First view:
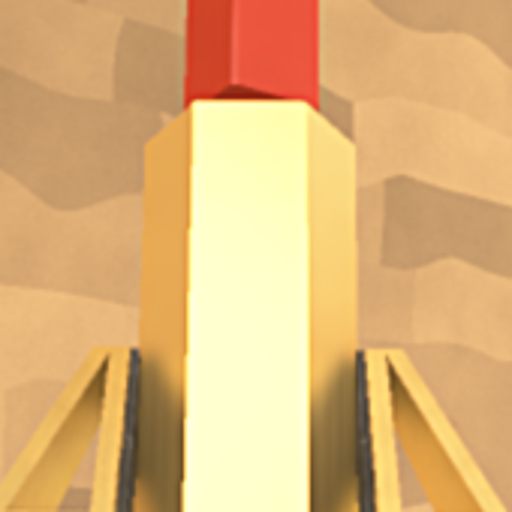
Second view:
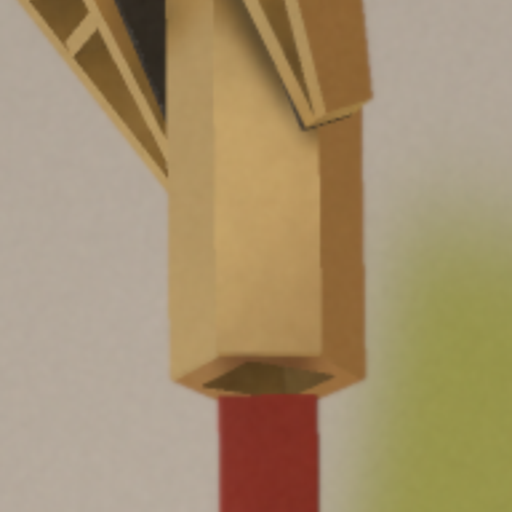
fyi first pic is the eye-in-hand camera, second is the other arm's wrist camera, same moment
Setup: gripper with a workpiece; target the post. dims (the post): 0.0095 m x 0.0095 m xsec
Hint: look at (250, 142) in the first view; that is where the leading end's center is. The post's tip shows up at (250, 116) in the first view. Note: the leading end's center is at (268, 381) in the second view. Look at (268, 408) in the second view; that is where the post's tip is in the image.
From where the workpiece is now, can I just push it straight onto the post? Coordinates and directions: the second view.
No. Roll the workpiece 30.9° clockwise, as seen from its back end. Then guide it straight on.
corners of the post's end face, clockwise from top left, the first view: (180, 123), (232, 82), (322, 108), (267, 147)
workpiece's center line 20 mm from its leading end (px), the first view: (247, 350)
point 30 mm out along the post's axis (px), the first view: (247, 432)
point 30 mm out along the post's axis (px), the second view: (264, 103)
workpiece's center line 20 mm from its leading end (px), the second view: (265, 178)
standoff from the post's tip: 3 mm
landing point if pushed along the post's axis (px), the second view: (268, 407)
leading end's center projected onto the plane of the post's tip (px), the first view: (250, 116)

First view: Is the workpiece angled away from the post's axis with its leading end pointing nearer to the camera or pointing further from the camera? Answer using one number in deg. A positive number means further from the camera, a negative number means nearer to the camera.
0.0

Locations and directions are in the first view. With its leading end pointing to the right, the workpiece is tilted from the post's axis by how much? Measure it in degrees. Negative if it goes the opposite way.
0.0
